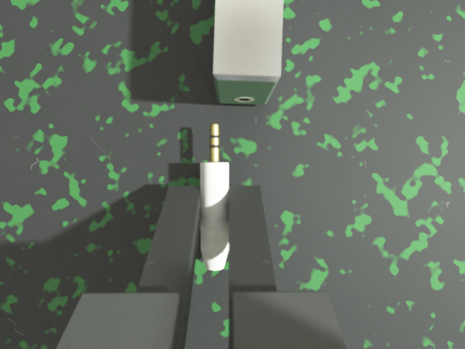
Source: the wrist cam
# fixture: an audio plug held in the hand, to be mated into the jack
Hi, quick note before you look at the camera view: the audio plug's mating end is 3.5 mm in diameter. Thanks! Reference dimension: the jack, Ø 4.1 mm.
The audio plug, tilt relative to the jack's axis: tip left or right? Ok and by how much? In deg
Left, 2°

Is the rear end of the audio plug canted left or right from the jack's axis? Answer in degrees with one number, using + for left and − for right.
-2

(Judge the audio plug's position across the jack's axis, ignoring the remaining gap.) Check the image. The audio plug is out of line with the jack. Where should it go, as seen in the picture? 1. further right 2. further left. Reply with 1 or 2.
1

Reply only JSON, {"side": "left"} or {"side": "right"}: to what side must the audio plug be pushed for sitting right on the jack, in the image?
{"side": "right"}

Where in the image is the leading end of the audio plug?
(214, 123)

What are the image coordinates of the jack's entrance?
(244, 99)

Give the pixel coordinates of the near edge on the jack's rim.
(244, 98)

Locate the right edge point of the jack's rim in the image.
(249, 100)

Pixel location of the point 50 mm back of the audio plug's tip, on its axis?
(214, 261)

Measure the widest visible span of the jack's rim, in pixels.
11 px

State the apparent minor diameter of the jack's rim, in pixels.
3 px

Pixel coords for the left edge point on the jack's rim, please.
(238, 99)

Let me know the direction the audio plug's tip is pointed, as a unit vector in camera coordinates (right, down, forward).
[0.00, -1.00, -0.02]

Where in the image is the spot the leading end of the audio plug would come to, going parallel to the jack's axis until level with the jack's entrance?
(215, 98)
